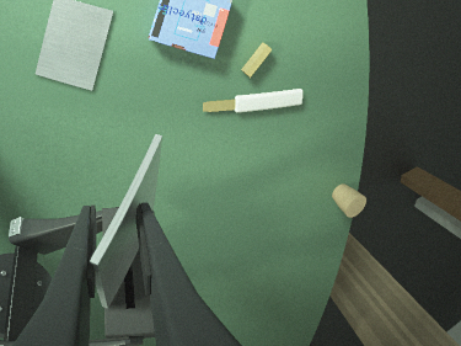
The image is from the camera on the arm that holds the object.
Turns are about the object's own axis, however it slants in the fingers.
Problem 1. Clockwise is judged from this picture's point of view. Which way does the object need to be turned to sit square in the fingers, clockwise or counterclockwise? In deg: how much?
26 degrees counterclockwise
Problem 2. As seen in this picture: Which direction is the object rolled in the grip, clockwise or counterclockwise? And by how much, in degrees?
26 degrees clockwise
